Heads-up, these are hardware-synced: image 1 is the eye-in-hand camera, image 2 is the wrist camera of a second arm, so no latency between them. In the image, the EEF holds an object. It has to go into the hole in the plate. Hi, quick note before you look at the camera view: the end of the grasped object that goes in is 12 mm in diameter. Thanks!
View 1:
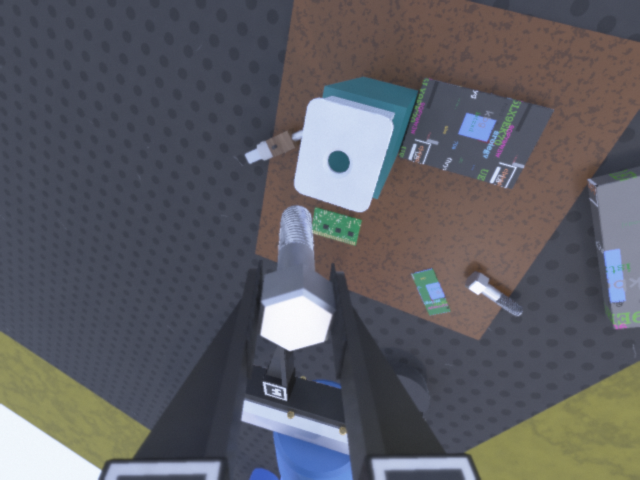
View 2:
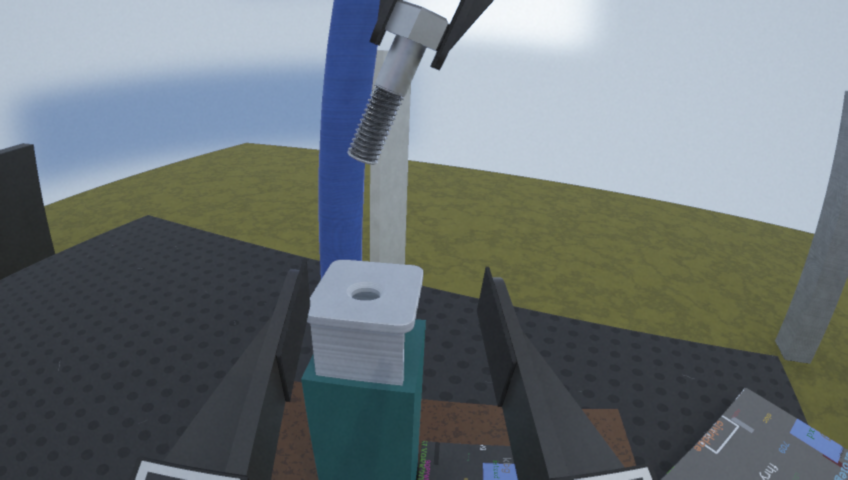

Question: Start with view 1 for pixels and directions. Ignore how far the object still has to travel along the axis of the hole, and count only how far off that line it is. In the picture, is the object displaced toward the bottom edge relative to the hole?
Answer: Yes

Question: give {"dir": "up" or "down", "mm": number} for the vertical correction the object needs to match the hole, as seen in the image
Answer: {"dir": "up", "mm": 7}

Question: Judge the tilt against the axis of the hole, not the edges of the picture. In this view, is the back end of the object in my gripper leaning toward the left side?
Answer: No

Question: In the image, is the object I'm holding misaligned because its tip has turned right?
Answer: No

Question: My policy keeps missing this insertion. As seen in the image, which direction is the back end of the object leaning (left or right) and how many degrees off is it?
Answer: Right, 21 degrees

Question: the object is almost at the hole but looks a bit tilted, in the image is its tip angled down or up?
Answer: its tip is angled up.

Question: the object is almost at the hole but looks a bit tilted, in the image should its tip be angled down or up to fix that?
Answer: its tip should be angled down.

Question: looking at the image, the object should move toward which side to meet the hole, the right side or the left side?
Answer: the right side

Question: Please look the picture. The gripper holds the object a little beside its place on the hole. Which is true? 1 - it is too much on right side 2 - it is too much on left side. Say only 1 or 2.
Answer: 2

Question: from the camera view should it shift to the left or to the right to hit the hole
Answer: to the right
